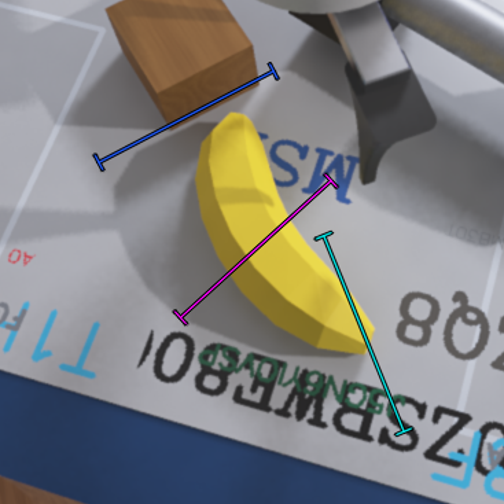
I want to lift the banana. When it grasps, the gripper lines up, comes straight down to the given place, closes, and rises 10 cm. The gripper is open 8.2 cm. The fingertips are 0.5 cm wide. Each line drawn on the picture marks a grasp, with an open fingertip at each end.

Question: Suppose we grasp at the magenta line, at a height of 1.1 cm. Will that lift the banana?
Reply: Yes.
